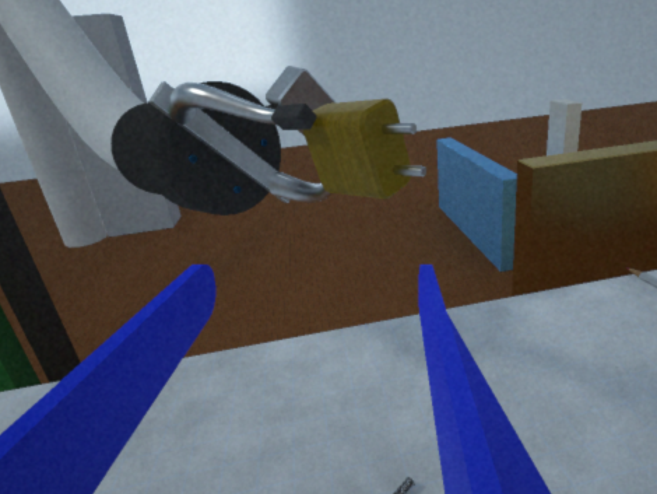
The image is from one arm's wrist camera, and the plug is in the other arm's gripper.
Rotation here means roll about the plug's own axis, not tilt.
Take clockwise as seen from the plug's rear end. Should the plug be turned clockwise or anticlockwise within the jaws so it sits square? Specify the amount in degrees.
clockwise, 31 degrees
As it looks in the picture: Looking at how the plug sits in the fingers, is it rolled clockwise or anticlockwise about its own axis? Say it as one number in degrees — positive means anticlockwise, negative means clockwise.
-31
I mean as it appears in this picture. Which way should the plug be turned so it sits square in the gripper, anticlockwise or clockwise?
anticlockwise
